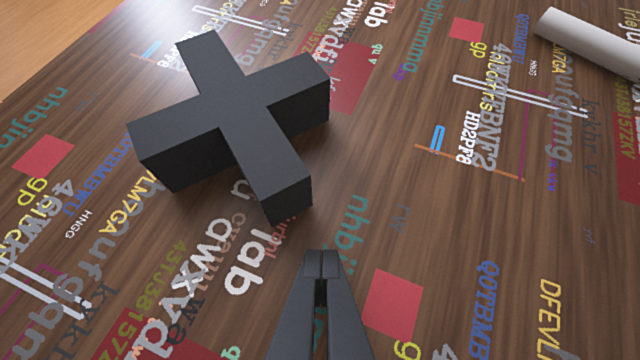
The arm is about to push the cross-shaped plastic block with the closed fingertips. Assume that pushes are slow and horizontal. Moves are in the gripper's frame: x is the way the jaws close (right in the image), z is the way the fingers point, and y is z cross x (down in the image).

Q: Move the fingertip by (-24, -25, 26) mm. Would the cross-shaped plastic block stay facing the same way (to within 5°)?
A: Yes.

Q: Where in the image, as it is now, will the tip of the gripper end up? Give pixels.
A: (272, 183)

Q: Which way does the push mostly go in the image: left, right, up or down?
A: up

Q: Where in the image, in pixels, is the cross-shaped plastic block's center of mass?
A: (241, 121)

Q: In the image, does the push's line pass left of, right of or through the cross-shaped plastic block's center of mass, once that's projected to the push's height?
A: Through it
